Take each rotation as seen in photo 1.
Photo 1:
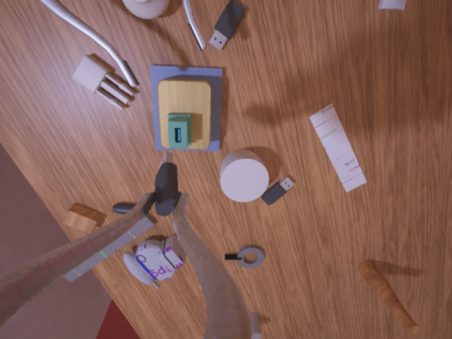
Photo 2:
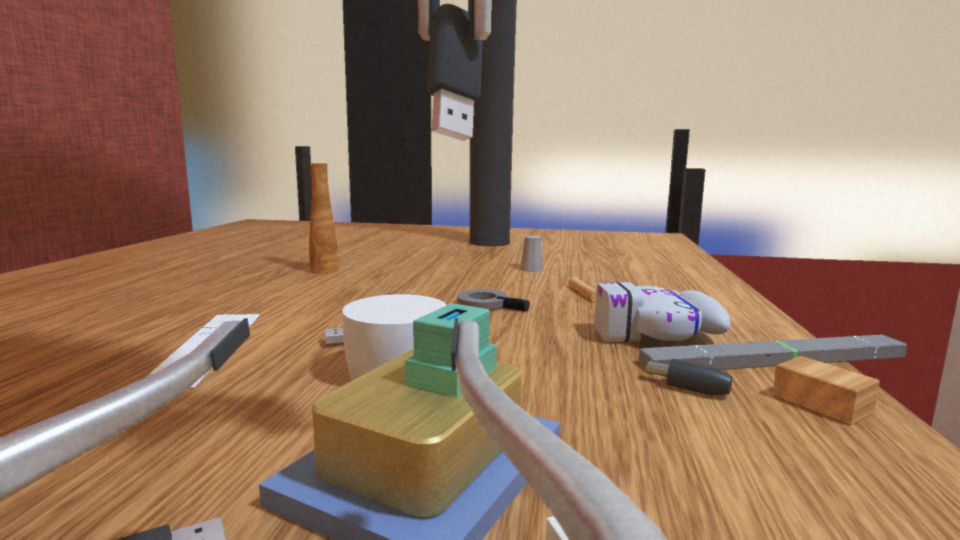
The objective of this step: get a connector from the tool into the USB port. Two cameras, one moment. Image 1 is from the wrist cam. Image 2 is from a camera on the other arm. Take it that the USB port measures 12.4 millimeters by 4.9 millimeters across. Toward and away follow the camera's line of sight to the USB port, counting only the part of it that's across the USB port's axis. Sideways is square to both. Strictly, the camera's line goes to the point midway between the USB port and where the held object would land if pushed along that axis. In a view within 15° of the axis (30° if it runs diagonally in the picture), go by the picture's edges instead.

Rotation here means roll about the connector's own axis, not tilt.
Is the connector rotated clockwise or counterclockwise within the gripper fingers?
Clockwise
